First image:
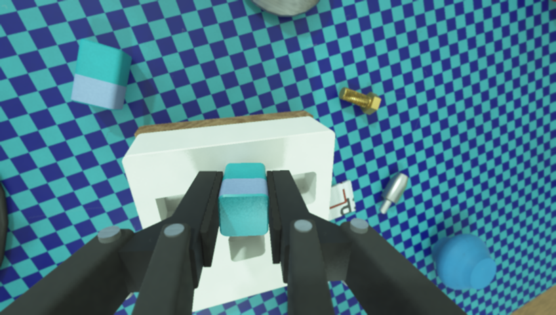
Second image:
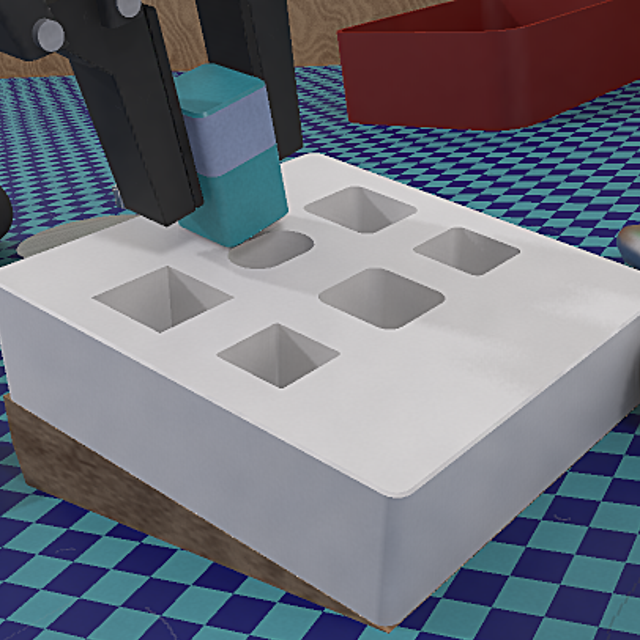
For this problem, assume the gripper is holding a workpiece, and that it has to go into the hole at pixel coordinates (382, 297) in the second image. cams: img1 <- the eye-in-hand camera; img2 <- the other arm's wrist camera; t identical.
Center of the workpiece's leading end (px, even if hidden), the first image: (245, 180)
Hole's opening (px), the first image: (247, 245)
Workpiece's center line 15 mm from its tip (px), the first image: (244, 197)
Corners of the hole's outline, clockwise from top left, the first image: (227, 235), (264, 227), (265, 254), (231, 263)
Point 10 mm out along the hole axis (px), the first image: (251, 259)
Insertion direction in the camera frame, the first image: [-0.29, -0.40, 0.87]
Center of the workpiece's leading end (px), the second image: (234, 219)
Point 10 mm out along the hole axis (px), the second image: (385, 248)
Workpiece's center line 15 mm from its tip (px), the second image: (218, 152)
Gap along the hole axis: 2 mm
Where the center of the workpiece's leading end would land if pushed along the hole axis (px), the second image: (234, 227)
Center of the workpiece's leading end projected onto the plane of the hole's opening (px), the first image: (245, 178)
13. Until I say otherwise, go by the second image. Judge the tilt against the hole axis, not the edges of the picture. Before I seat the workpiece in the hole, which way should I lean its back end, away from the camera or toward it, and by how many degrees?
Away from the camera, by 7 degrees.
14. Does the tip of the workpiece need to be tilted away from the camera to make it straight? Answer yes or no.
no
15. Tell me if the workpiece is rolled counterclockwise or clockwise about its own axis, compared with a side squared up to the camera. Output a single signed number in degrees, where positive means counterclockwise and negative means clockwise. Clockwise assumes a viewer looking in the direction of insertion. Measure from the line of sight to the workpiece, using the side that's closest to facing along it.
36
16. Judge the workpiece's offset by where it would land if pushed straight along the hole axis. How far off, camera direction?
28 mm too far from the camera.
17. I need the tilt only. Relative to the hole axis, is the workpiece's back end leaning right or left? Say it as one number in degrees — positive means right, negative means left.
-9
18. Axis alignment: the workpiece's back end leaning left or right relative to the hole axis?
Left
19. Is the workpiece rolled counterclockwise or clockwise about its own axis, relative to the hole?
Clockwise
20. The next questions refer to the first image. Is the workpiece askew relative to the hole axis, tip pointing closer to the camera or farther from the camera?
Farther
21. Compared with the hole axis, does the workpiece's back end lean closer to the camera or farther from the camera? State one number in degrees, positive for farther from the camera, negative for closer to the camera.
-4
